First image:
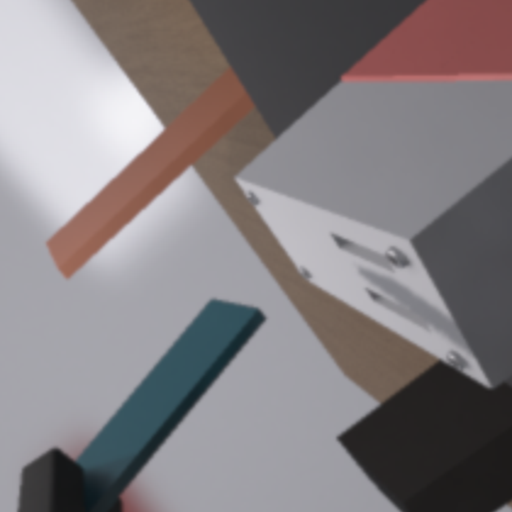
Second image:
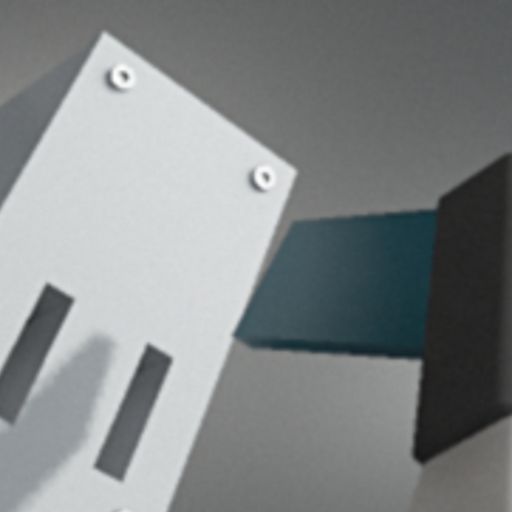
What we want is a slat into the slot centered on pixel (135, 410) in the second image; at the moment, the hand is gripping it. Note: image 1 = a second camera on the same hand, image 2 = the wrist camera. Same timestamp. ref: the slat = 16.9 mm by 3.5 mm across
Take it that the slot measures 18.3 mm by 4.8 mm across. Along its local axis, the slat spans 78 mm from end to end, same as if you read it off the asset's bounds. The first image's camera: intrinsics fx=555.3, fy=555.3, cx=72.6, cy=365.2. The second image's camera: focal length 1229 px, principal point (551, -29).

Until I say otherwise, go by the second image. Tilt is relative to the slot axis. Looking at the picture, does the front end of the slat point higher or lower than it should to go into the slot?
higher

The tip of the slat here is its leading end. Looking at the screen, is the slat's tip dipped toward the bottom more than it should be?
No

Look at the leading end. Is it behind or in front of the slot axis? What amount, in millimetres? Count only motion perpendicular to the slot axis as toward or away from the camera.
Behind, 9.5 mm

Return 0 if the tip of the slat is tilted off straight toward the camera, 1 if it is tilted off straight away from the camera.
1

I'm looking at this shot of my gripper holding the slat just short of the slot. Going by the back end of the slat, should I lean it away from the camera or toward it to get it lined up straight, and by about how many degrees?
Away from the camera, 13°

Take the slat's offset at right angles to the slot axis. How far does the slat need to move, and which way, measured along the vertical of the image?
8.6 mm toward the bottom

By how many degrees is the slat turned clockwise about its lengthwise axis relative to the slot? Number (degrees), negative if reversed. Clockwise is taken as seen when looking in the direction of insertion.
0
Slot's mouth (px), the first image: (360, 251)
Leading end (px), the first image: (238, 307)
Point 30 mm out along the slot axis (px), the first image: (239, 351)
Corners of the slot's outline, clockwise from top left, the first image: (328, 231), (385, 255), (396, 274), (339, 248)
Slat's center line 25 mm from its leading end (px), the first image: (167, 391)
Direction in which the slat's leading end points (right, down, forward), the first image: [0.65, -0.76, 0.07]
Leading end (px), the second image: (271, 283)
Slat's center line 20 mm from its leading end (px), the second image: (351, 282)
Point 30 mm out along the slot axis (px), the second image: (270, 358)
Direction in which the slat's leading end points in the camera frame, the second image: [-0.65, 0.19, 0.74]
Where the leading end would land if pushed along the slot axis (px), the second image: (172, 327)
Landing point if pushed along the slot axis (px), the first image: (324, 235)

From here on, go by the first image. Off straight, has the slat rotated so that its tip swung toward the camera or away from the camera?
Away from the camera

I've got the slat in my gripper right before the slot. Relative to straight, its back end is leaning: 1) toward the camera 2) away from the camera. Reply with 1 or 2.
1
